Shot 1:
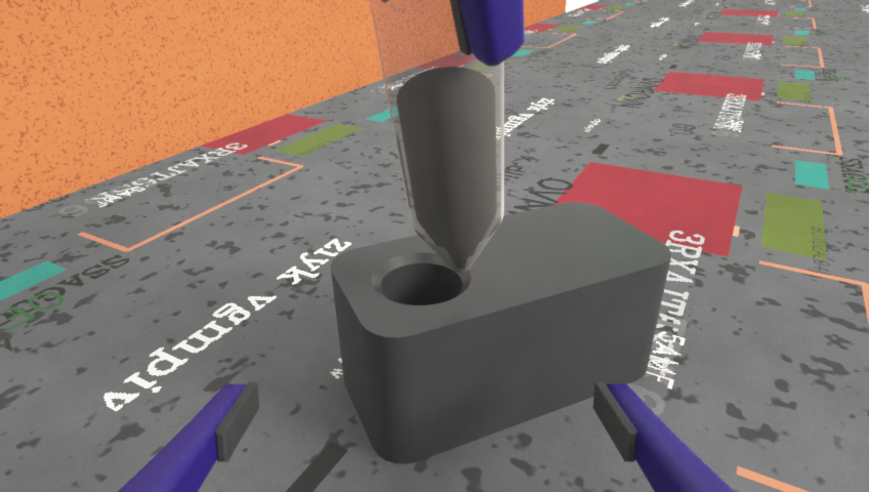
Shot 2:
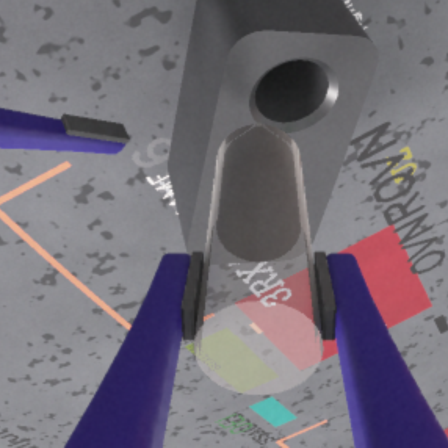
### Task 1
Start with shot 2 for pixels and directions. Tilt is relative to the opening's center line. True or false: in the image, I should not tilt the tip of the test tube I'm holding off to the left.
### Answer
False

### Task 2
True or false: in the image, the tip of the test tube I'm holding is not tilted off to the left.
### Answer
True

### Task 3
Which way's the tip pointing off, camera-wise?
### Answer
Away from the camera.

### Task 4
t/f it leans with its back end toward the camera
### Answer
true

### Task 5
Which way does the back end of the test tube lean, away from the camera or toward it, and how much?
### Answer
Toward the camera, 20 degrees.

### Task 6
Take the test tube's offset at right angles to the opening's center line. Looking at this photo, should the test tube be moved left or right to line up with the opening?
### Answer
It should be moved right.

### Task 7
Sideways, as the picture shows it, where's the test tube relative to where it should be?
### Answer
Too far left
